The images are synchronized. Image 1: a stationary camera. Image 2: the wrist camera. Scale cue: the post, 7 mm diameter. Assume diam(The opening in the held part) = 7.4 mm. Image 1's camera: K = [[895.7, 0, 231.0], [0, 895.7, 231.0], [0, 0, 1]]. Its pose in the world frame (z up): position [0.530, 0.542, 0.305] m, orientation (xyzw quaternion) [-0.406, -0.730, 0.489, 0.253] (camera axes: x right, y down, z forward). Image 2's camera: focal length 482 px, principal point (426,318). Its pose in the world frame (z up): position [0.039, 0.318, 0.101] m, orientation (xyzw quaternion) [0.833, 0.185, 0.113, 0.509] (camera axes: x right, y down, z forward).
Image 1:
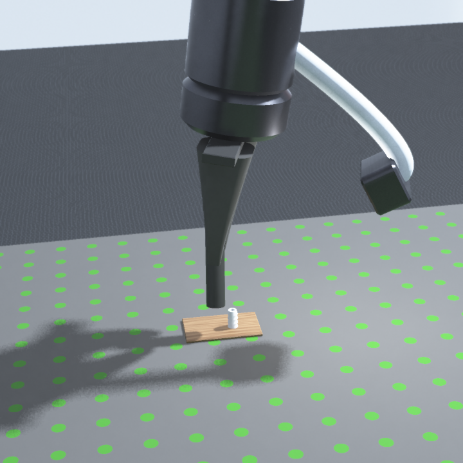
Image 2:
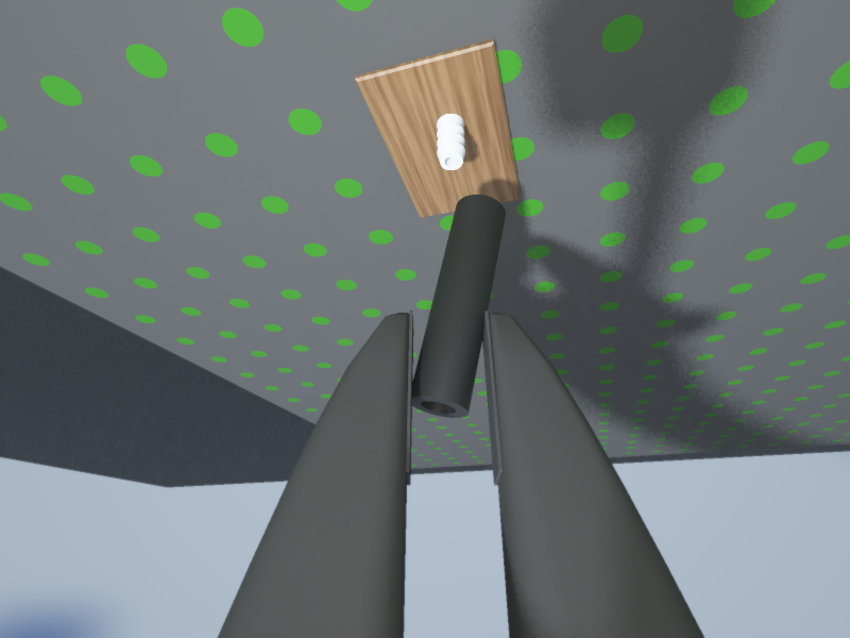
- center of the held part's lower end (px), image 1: (215,305)
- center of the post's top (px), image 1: (232,309)
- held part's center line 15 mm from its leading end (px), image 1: (215,284)
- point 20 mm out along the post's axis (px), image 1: (231,283)
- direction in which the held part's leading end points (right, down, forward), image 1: [0.01, 0.98, 0.19]
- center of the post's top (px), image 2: (451,162)
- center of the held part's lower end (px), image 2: (480,210)
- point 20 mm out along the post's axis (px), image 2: (453,228)
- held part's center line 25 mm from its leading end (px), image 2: (462,295)
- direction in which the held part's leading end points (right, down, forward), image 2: [0.22, -0.88, 0.43]
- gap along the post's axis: 6.7 mm
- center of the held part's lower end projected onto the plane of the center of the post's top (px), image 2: (479,190)
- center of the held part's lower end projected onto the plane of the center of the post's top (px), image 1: (216,314)

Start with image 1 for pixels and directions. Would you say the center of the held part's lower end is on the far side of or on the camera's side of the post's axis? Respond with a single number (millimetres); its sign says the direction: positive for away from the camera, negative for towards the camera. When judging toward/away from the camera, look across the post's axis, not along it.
-6.0

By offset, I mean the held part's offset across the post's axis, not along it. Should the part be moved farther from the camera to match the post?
Yes

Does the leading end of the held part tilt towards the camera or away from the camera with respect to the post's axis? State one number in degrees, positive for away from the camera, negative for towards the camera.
-12

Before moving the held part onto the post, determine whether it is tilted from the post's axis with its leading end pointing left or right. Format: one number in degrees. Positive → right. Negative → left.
-1

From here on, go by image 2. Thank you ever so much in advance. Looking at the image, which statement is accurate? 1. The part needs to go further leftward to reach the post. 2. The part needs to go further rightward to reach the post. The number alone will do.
1

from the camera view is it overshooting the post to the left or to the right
to the right

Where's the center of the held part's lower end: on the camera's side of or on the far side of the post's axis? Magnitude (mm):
10.7 mm to the far side

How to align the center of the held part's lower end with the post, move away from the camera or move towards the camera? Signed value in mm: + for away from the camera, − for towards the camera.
-10.7
